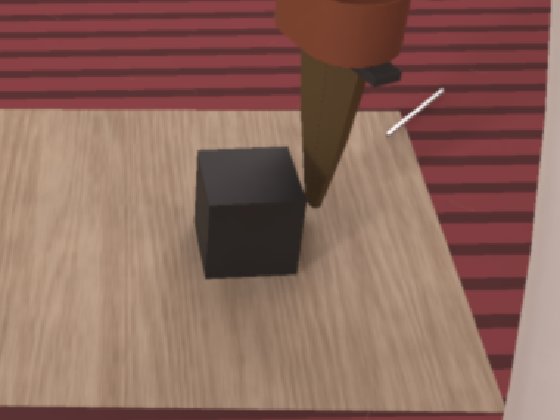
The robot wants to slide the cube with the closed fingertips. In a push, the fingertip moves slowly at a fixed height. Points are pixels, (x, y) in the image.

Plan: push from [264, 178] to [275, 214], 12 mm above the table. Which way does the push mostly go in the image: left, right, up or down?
down

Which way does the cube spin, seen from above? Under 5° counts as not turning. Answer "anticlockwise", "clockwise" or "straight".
clockwise
